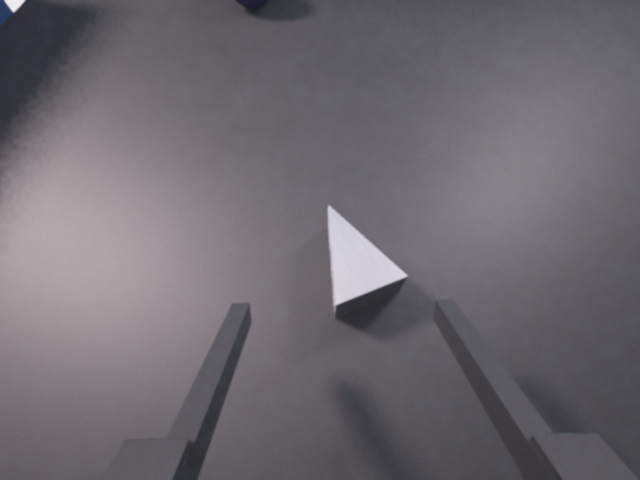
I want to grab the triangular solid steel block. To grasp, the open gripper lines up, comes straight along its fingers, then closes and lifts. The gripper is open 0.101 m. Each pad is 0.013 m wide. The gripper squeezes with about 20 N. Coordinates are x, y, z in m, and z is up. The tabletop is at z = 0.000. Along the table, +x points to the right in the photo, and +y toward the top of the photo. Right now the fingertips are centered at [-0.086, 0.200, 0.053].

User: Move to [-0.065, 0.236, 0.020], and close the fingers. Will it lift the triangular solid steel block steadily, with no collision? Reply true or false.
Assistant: true

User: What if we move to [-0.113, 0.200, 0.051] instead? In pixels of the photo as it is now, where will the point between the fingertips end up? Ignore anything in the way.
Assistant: [294, 311]

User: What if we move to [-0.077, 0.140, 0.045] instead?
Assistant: [365, 434]

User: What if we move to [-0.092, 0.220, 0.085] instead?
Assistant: [331, 249]

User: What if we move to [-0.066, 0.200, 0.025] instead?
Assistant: [373, 323]

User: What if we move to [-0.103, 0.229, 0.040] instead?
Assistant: [313, 271]

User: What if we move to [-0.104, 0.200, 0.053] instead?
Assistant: [310, 309]
